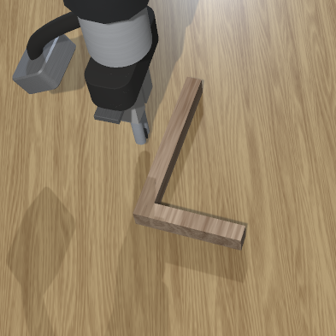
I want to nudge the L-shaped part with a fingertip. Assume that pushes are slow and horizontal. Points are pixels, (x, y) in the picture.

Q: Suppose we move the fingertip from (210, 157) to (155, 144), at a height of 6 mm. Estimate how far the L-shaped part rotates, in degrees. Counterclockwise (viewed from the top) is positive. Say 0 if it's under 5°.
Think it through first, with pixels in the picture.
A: In the picture, it goes mostly left.
The center of mass is at (179, 175).
The push's line passes above the center of mass.
Pushing left, above the center of mass, turns it counterclockwise.
Answer: 16
